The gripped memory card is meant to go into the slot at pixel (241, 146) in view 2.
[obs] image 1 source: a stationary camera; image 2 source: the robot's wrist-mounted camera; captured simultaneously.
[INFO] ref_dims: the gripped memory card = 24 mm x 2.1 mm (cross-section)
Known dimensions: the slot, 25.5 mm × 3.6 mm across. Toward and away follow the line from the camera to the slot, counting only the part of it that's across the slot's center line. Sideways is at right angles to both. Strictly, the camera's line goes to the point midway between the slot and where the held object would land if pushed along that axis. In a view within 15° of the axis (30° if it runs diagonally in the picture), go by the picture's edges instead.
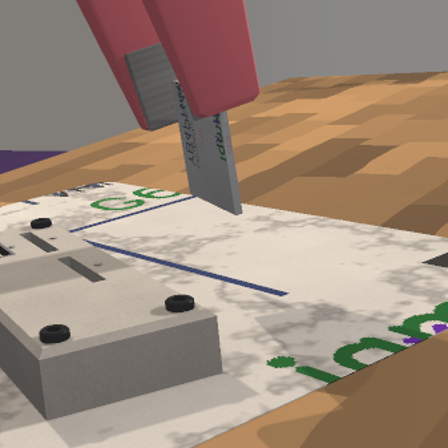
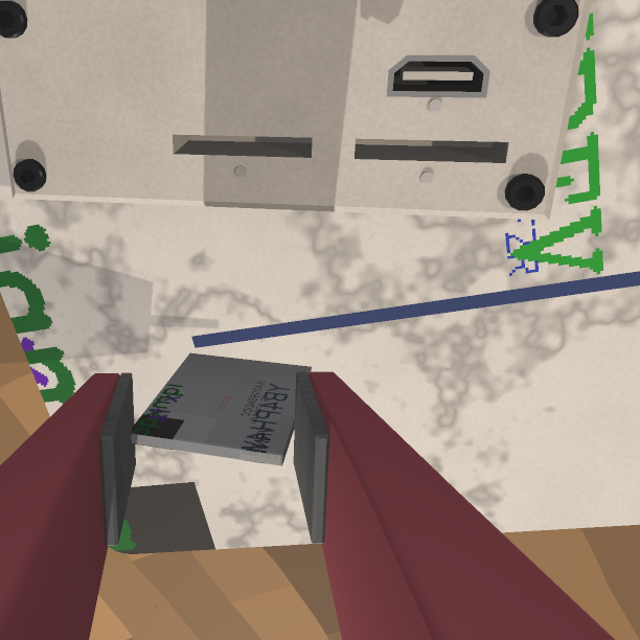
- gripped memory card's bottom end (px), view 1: (215, 203)
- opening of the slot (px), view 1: (80, 268)
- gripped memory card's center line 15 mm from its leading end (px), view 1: (206, 149)
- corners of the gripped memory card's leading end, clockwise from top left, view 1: (190, 194), (197, 192), (242, 213), (235, 216)
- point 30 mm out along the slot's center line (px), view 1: (66, 149)
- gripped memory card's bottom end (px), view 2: (249, 364)
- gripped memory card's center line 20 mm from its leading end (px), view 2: (223, 412)
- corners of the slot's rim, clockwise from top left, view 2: (172, 134), (312, 137), (311, 157), (173, 154)
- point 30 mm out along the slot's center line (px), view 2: (208, 189)
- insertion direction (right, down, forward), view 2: [0.18, -0.41, 0.90]
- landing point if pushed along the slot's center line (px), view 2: (255, 343)
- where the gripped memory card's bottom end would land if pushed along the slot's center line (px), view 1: (218, 234)
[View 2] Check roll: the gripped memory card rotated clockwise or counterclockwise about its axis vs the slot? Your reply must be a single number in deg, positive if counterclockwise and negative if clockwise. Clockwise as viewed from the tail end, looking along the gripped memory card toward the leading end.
0
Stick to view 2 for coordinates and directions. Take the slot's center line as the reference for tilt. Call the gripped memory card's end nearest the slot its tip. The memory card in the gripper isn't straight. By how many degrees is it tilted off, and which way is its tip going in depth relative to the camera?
4°, tip away from the camera
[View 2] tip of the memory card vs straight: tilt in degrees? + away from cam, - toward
+4°
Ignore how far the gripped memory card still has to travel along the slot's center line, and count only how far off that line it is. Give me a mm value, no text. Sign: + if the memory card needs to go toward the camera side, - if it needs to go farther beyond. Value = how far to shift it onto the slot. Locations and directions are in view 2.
36.5
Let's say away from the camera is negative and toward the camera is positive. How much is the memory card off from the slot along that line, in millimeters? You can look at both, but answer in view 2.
-36.5 mm
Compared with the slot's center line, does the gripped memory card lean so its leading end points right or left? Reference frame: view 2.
right
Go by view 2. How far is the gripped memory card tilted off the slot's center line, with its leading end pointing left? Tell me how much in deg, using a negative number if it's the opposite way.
-6
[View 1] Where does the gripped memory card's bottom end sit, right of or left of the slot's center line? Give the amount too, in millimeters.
35.8 mm right
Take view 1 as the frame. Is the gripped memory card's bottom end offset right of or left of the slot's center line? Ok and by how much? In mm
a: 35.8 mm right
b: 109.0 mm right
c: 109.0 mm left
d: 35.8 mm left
a
